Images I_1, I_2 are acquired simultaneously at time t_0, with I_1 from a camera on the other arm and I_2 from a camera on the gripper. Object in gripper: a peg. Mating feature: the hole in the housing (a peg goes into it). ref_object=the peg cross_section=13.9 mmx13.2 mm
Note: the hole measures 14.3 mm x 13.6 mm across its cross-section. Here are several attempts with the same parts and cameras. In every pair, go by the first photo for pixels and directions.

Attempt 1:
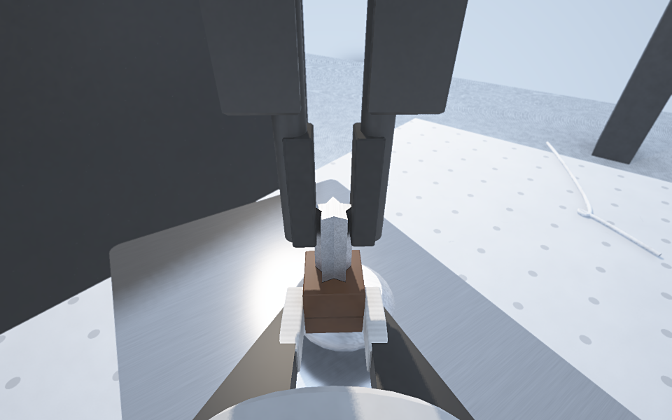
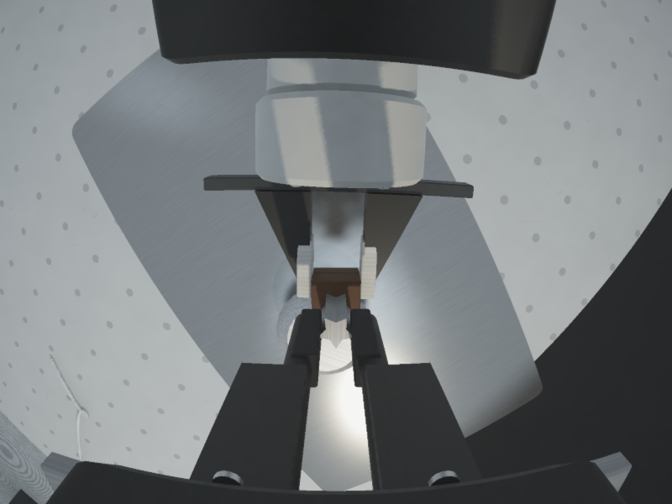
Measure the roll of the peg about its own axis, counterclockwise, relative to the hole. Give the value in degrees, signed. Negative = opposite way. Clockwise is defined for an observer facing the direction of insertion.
0

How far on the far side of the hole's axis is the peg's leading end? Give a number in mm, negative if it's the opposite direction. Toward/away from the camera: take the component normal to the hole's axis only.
0.0

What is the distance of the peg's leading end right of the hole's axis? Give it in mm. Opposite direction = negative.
0.0

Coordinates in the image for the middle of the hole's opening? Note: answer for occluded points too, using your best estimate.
(333, 270)

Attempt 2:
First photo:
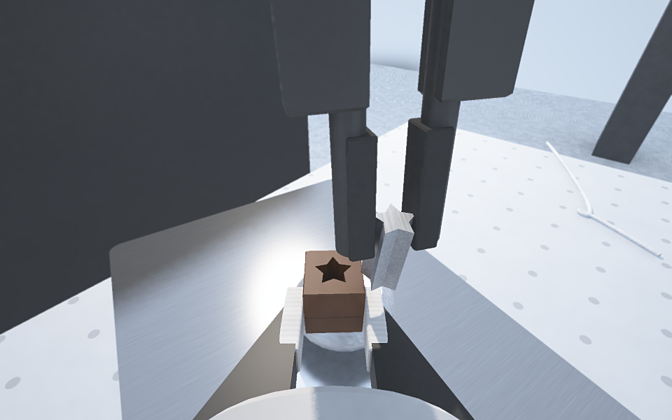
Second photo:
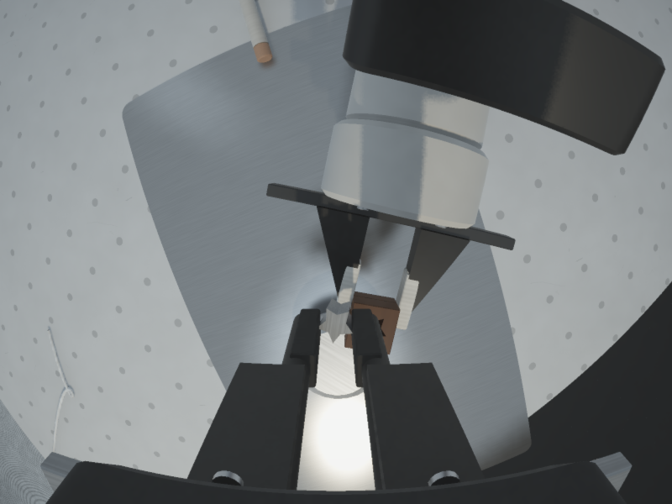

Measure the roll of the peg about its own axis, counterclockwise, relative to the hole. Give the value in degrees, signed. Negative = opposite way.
3

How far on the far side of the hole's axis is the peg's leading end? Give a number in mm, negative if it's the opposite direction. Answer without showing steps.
-4.1

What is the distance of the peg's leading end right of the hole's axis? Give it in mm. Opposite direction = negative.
17.4

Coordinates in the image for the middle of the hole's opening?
(333, 270)

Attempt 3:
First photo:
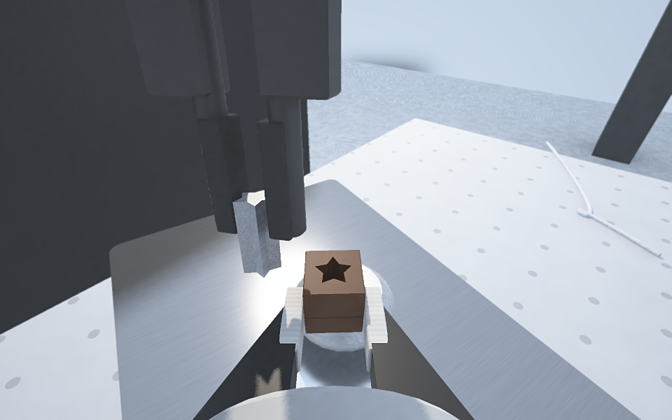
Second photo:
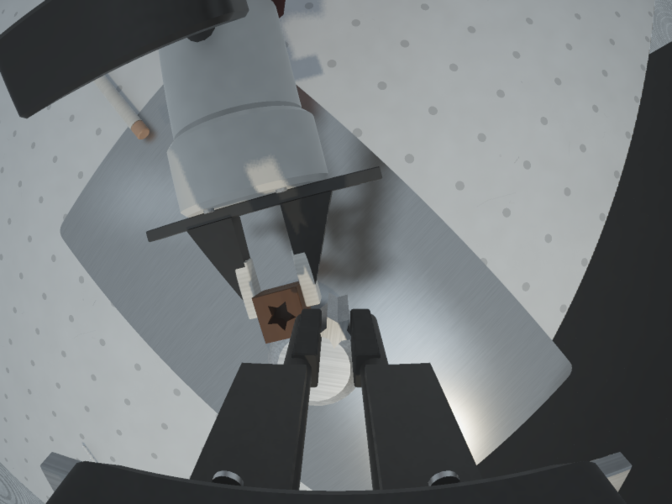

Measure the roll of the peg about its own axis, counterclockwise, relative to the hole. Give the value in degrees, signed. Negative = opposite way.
-23

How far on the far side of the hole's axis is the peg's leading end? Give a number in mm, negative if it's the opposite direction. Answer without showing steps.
4.9

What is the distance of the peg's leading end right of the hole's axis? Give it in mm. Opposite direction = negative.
-26.4

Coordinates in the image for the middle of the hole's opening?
(333, 270)

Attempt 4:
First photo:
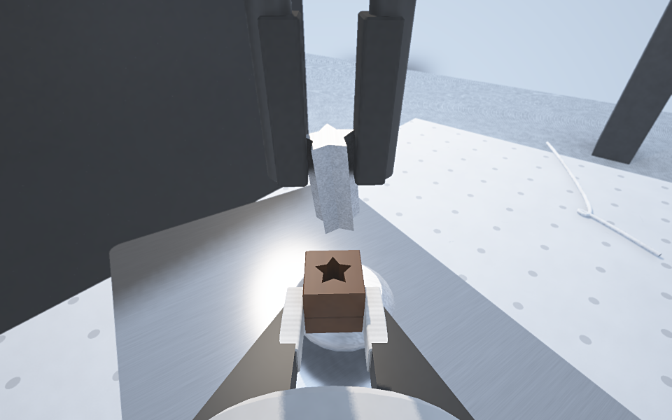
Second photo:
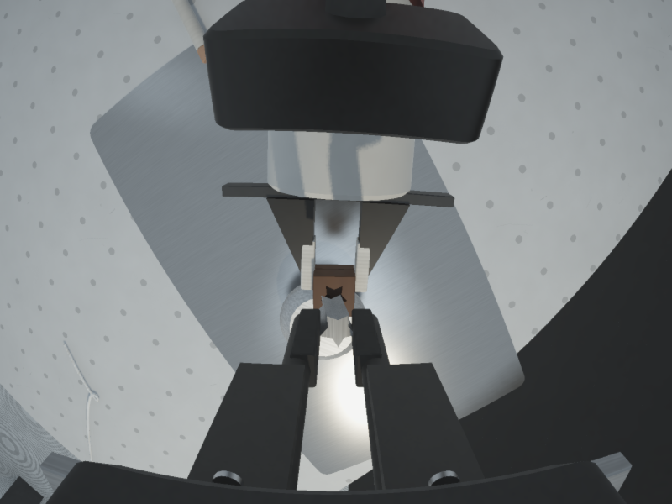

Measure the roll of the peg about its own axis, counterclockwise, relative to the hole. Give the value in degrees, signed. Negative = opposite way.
1

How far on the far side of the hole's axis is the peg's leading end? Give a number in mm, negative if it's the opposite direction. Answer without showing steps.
-5.7

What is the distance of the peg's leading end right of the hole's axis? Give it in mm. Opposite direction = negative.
1.6

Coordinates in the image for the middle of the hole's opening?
(333, 270)
